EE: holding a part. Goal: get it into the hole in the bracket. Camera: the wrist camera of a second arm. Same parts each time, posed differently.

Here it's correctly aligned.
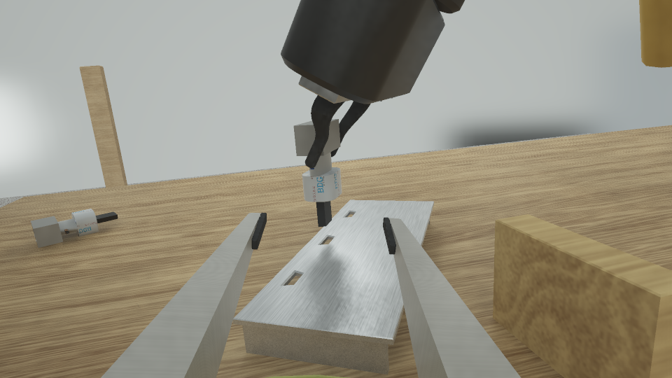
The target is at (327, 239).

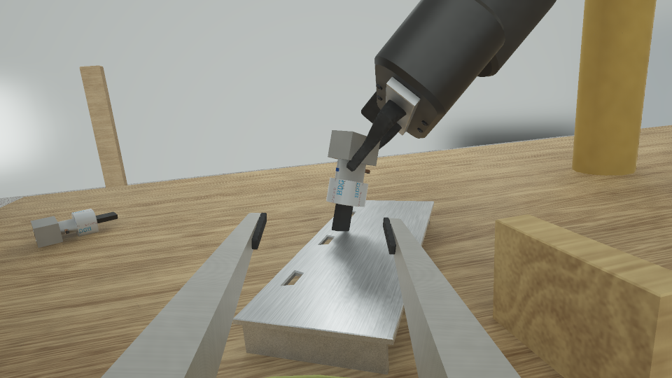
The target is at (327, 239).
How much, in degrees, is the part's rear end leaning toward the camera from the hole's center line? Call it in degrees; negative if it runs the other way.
-13
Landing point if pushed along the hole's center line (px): (341, 234)
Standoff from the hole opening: 2.5 mm

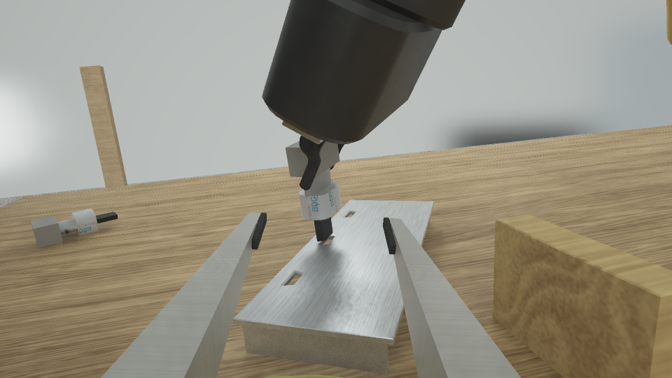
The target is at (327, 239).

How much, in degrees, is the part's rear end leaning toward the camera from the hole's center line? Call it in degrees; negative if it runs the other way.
+5
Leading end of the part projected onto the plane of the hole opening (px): (326, 239)
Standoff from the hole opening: 1.8 mm

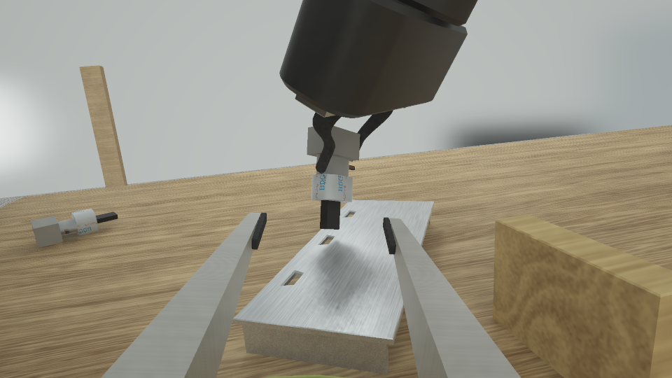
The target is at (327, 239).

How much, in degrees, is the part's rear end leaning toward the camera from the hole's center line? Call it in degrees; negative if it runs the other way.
-19
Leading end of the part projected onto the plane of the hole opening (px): (331, 240)
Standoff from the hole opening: 8.1 mm

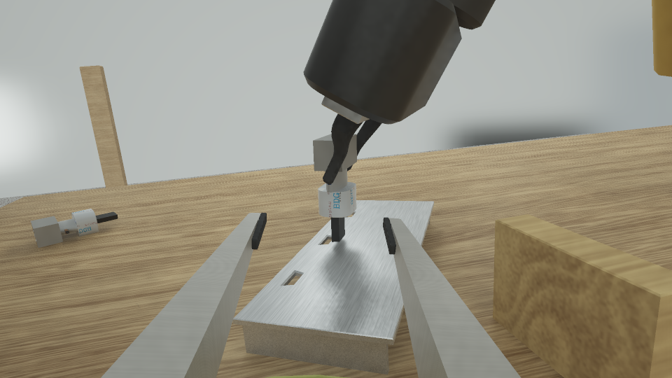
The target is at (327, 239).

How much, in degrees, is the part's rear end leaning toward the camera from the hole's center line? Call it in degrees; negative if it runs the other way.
0
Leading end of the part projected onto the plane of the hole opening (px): (339, 241)
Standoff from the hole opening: 2.4 mm

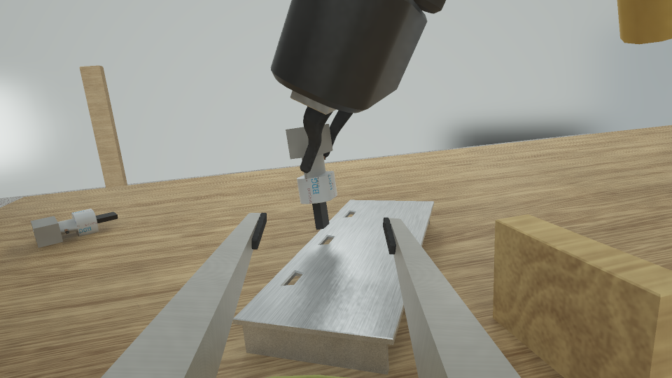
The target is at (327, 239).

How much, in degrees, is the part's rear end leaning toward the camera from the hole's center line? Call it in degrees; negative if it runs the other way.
-5
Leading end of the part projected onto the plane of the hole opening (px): (324, 239)
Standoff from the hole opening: 9.9 mm

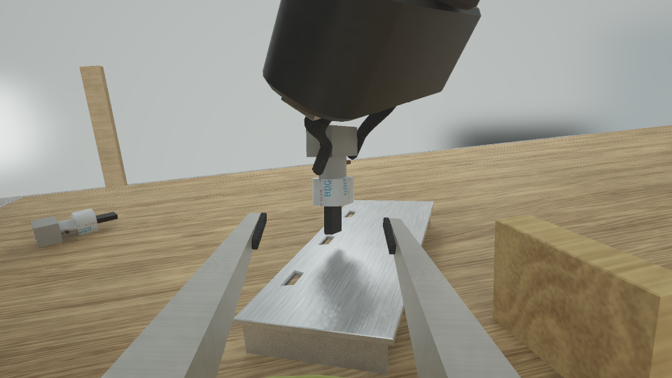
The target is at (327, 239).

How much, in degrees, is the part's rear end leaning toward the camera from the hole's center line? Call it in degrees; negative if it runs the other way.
-8
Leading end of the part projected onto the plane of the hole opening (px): (334, 246)
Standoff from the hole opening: 10.0 mm

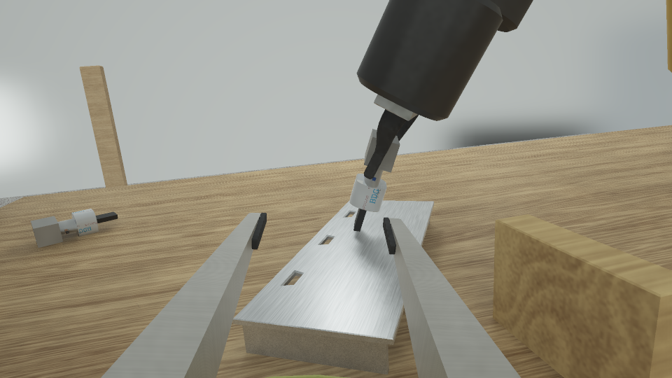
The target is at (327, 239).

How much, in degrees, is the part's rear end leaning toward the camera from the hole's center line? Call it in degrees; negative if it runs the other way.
+4
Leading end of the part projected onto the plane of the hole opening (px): (357, 231)
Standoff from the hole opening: 3.0 mm
